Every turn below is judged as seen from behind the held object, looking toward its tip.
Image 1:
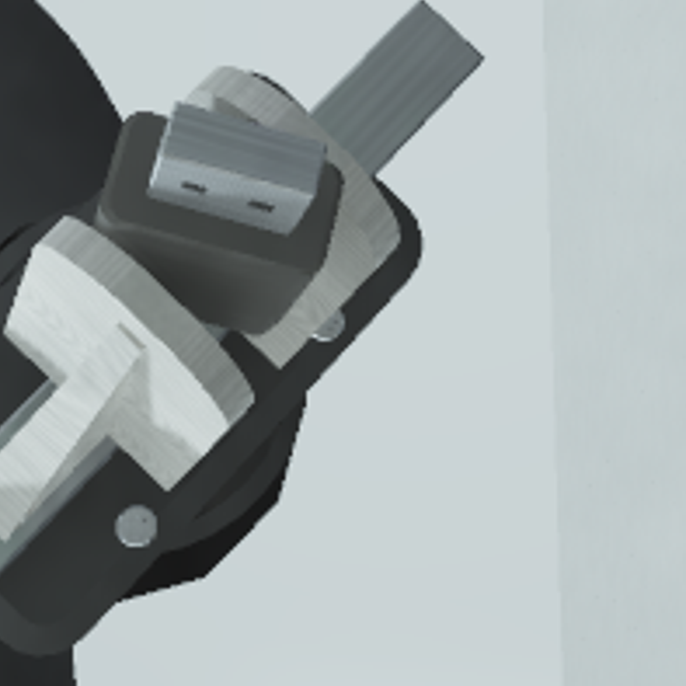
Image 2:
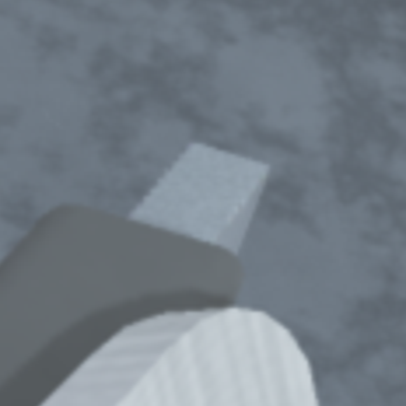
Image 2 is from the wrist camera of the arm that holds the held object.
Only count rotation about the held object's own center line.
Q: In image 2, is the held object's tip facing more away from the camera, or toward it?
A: Away
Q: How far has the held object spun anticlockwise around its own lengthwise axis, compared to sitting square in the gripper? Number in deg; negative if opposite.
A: -29
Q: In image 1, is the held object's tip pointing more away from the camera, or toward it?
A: Toward
